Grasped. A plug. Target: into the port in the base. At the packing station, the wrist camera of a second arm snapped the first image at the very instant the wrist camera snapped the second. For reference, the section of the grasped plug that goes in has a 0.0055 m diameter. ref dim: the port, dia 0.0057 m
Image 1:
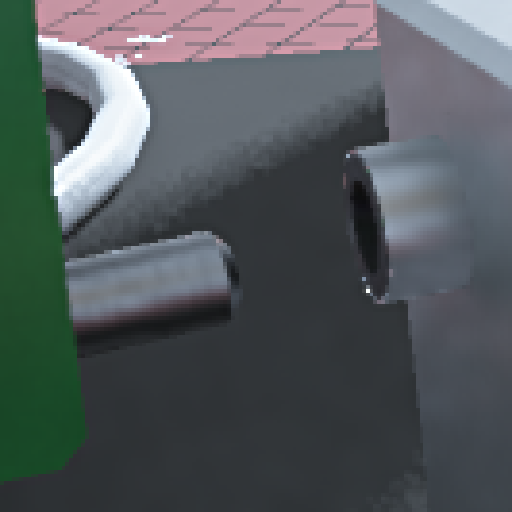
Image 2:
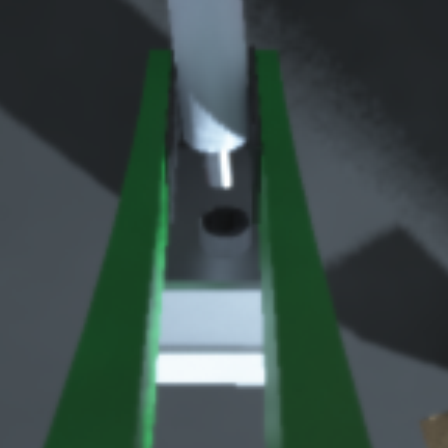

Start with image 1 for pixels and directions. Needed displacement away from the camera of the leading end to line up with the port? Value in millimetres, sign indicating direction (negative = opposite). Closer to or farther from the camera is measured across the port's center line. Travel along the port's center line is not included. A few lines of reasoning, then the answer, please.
Image 1: leading end at (229, 274), port at (366, 226)
Image 2: leading end at (221, 181), port at (225, 221)
Let g be the gap along the axis, d the offset away from image 1's camera, and s the offset downward in image 1
s ≈ 1.2 mm
In image 1 it looks 8.3 mm out along the axis: 0.97 g + 0.23 d = 8.3
In image 2 it looks -1.0 mm across the axis (right is positive): 0.94 d - 0.33 s = -1.0
Solving: g = 8.7 mm, d = -0.6 mm
=> 0.6
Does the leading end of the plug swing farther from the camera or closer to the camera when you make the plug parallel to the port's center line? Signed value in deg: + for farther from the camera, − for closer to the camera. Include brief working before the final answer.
If it were straight, the plug would be seen about 80° from end-on
It's seen about 76° from end-on
Its back end leans 80 - 76 = 4° closer to the camera, so its leading end points farther from the camera
=> -4
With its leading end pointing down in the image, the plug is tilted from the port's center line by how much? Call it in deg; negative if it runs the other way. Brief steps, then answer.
Leading end at (229, 274)
10 mm back along its center line: (59, 312)
If it were straight, that would be at (57, 308)
The difference has a component of 4.3 px down in the image
At about 17.75 px/mm, that's 4.3 / 17.75 = 0.2 mm
Its back end leans asin(0.2 / 10) = 1° that way, so its leading end points up in the image
=> -1
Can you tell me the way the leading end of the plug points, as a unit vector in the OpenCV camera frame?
[0.91, -0.18, 0.37]
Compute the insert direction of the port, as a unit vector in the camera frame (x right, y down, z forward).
[0.94, -0.17, 0.30]
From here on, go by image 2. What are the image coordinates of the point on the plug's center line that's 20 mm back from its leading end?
(213, 88)
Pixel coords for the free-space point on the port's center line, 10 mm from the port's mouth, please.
(226, 179)
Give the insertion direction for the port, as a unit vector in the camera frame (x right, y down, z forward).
[0.06, 0.86, 0.51]
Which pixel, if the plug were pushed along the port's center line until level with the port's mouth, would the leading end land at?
(220, 218)
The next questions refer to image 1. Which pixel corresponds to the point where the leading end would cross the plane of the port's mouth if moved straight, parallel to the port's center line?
(372, 246)
